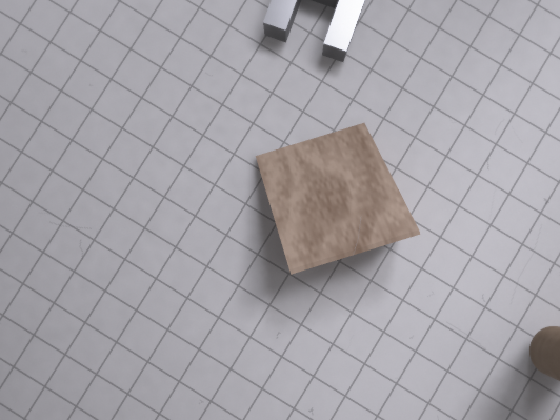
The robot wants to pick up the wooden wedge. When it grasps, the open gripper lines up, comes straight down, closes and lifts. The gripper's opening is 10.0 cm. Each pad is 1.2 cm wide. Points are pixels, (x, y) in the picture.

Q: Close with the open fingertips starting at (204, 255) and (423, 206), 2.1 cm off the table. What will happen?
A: It's held firmly, and lifts cleanly.
